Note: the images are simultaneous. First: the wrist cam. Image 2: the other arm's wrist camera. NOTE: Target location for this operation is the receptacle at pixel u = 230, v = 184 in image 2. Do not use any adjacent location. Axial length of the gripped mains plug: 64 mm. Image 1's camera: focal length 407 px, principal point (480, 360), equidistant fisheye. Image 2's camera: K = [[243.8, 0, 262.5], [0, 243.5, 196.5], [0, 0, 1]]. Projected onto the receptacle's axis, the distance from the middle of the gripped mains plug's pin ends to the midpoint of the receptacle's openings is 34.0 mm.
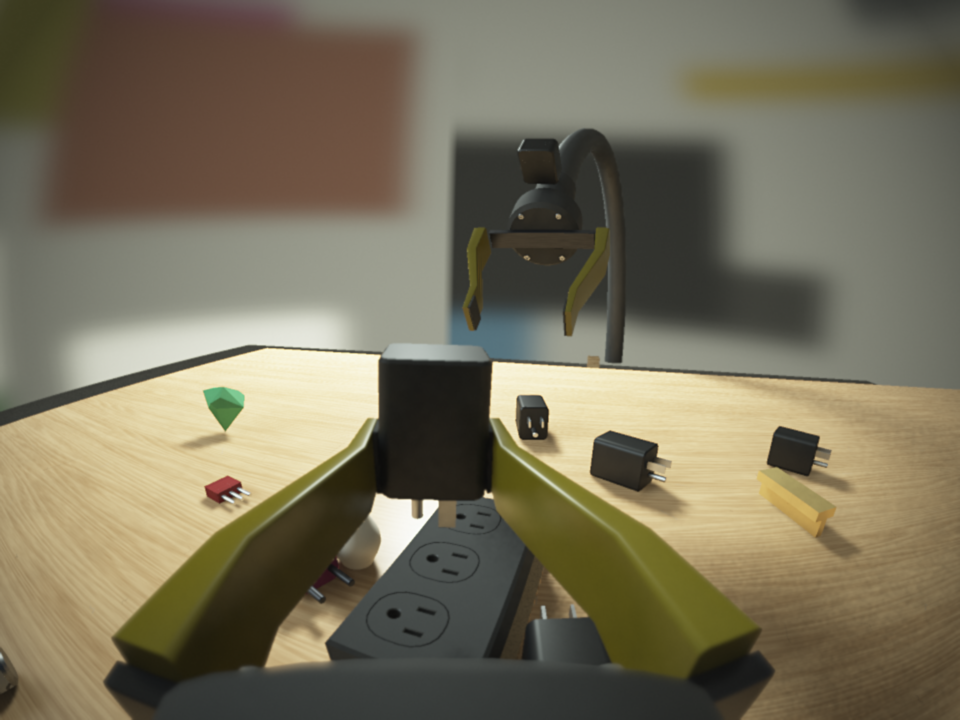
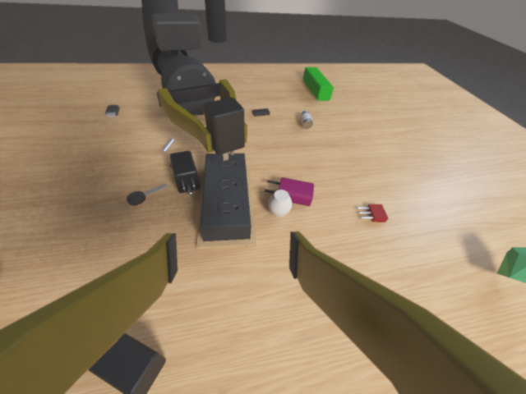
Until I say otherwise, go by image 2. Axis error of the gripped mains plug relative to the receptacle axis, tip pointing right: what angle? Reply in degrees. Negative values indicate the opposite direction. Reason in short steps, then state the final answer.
Tip at (227, 155)
50 mm back along its center line: (224, 118)
If it were straight, that would be at (226, 118)
The difference has a component of 1.6 px left
At about 0.95 px/mm, that's 1.6 / 0.95 = 1.7 mm
Its top leans asin(1.7 / 50) = 2° that way, so its tip points right
Answer: 2

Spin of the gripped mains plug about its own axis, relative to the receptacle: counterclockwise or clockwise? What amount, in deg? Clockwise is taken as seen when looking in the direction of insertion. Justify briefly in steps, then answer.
Across its tip, its midline runs from (221, 157) to (234, 153)
Matched to the receptacle, that would run from (221, 155) to (234, 155)
So it's rolled about 23° counterclockwise
Answer: counterclockwise, 23°

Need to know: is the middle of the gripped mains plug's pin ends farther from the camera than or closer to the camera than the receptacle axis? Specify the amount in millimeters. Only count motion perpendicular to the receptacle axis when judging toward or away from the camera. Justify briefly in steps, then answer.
Image 2: tip at (227, 155), receptacle at (230, 184)
Image 1: tip at (432, 517), receptacle at (444, 561)
Let g be the gap along the axis, d the offset away from image 2's camera, and s the offset to the right in image 2
s ≈ -1.5 mm
In image 2 it looks 34.6 mm out along the axis: 0.7 g + 0.72 d = 34.6
In image 1 it looks 17.1 mm out along the axis: 0.78 g - 0.59 d + 0.23 s = 17.1
Solving: g = 33.8 mm, d = 15.2 mm
Answer: farther, 15.2 mm
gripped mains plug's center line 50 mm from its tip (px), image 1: (434, 392)
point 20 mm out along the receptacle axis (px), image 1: (443, 525)
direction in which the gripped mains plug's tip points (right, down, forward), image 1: [-0.05, 0.98, 0.20]
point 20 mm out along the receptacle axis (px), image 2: (229, 172)
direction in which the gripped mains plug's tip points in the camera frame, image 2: [-0.04, 0.66, 0.75]
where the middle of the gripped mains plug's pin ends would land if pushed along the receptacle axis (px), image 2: (228, 175)
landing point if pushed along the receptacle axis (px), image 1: (435, 582)

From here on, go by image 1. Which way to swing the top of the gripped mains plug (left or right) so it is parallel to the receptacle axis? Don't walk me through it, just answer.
left

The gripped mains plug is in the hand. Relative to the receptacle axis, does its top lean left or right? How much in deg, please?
right, 2°

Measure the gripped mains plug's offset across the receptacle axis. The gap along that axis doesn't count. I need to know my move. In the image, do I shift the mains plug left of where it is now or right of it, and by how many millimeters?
Right of it, 4.3 mm

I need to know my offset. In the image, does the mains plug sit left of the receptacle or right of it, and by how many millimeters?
Left of it, 4.3 mm
